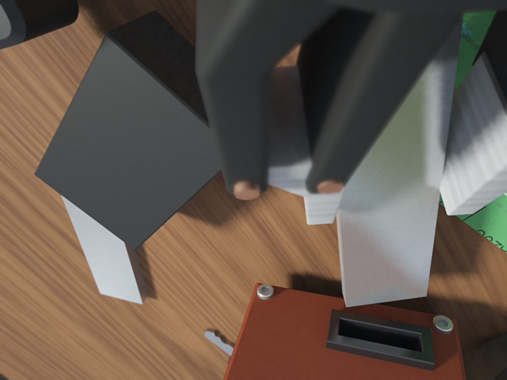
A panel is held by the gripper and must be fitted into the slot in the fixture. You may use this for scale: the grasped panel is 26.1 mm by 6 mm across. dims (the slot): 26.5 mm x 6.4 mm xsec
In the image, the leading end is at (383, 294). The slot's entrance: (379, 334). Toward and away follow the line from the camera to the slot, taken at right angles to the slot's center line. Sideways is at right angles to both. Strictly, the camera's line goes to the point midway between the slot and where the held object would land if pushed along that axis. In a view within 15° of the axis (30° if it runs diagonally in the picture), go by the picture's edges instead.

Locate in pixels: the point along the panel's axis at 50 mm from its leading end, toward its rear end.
(385, 175)

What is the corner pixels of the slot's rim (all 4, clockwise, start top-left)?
(340, 318), (420, 333), (422, 351), (338, 334)

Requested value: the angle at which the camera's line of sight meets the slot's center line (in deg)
35 degrees

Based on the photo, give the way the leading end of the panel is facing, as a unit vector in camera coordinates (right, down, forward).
[0.19, 0.78, 0.59]

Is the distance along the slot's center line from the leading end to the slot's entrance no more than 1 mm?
no

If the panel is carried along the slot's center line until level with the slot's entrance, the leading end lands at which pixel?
(379, 314)

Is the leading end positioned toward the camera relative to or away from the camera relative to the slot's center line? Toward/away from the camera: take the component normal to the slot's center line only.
away

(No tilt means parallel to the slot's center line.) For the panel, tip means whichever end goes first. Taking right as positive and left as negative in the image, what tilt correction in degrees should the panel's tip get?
-6°

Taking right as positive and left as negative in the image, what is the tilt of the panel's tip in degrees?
6°

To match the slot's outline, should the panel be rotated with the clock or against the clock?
with

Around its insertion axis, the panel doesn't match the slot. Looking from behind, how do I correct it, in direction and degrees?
Clockwise by 17°

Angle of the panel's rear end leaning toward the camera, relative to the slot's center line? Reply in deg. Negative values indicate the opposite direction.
+4

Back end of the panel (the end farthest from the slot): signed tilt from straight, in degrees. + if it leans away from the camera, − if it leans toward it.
-4°

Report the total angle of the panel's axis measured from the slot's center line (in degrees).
7 degrees
